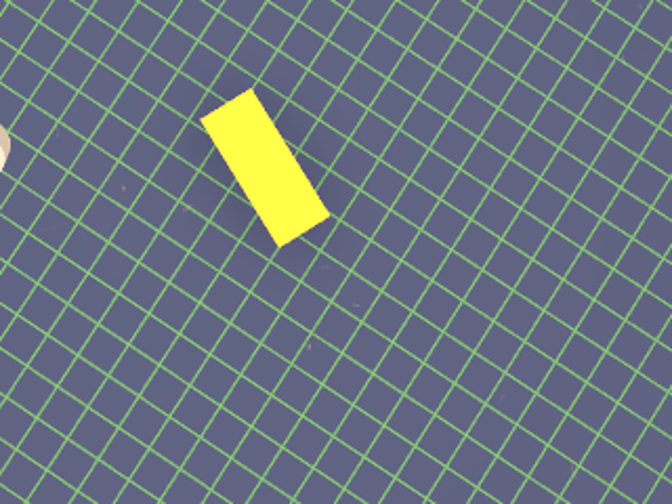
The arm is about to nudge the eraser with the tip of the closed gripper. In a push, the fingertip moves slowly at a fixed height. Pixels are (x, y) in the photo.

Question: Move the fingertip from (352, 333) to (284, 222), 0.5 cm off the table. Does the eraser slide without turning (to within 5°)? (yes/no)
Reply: yes
